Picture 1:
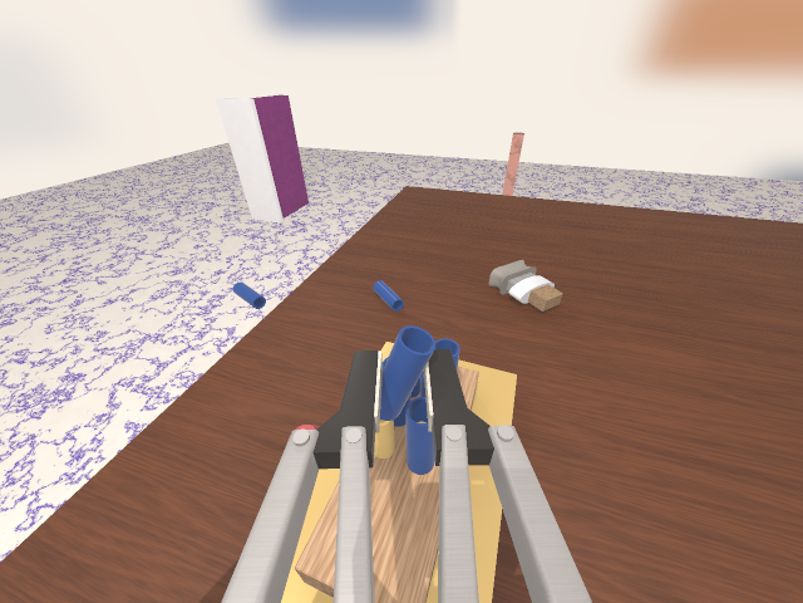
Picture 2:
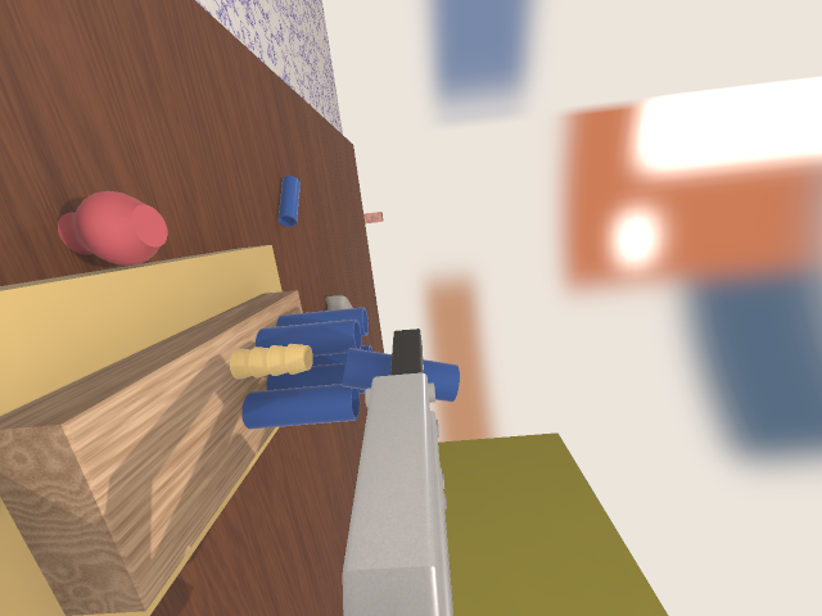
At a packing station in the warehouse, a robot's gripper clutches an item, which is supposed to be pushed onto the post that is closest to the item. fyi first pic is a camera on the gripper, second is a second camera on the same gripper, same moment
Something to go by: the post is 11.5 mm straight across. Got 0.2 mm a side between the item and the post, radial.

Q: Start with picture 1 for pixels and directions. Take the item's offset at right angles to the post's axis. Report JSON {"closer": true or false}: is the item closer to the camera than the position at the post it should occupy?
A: {"closer": true}
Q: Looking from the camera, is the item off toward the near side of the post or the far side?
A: Near side
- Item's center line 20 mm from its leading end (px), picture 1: [399, 376]
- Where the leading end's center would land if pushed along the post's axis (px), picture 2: [307, 370]
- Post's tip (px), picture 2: [308, 357]
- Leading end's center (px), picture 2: [345, 367]
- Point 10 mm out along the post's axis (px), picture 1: [380, 404]
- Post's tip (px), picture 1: [381, 417]
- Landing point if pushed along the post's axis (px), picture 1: [386, 425]
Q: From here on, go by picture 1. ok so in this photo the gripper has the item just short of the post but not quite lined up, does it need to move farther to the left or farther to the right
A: farther to the left
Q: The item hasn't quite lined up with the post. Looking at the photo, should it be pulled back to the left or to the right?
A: It should be pulled back to the left.
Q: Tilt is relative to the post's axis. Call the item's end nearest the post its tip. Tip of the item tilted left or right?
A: Left
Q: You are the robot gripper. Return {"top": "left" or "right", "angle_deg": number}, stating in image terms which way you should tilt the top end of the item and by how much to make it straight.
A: {"top": "left", "angle_deg": 18}
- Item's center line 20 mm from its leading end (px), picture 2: [399, 375]
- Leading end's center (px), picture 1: [385, 406]
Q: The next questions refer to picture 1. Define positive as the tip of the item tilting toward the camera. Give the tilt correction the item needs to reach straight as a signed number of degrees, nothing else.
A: 3
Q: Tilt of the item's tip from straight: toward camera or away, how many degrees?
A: Away, 3°
